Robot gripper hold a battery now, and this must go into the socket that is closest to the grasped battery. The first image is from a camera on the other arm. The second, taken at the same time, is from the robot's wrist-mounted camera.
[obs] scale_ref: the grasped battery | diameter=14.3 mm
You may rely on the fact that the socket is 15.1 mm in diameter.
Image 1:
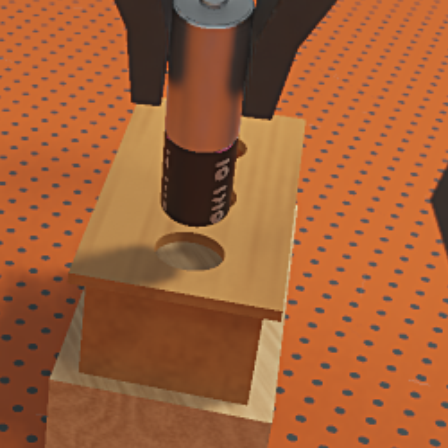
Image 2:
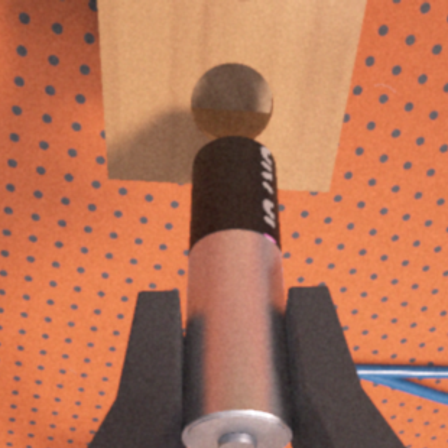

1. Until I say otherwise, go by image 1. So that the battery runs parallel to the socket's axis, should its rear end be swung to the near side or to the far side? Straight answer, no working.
Far side
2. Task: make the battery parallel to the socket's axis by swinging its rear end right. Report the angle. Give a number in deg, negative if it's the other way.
2
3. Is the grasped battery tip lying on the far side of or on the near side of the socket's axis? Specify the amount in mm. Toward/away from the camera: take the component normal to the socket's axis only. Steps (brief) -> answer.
Image 1: leading end at (195, 202), socket at (189, 250)
Image 2: leading end at (234, 168), socket at (232, 106)
Let g be the gap along the axis, d the offset away from image 1's camera, and s the offset to the right in image 1
s ≈ -0.2 mm
In image 1 it looks 9.9 mm out along the axis: 0.84 g + 0.54 d = 9.9
In image 2 it looks 9.9 mm out along the axis: 0.35 g - 0.93 d + 0.12 s = 9.9
Solving: g = 15.0 mm, d = -5.0 mm
Answer: Near side, 5.0 mm
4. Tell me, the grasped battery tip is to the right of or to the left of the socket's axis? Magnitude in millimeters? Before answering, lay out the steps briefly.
Leading end at (195, 202), socket at (189, 250)
Gap along the axis ≈ 15.0 mm
Pushed straight in, it lands at (187, 263)
Its miss has a component of 0.7 px left
Scale that way ≈ 4.75 px/mm
Offset = 0.7 / 4.75 = 0.1 mm
Answer: Left, 0.1 mm
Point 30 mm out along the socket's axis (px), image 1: (206, 126)
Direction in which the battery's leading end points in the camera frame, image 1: [0.03, 0.70, 0.72]
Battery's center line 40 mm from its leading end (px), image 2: (236, 371)
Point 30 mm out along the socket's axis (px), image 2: (240, 183)
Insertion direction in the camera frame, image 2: [-0.06, -0.66, 0.75]
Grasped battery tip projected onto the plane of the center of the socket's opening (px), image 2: (230, 132)
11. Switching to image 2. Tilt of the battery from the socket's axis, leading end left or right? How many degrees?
Right, 3°
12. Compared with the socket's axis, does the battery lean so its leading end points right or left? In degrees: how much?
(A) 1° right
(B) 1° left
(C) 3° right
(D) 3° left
C
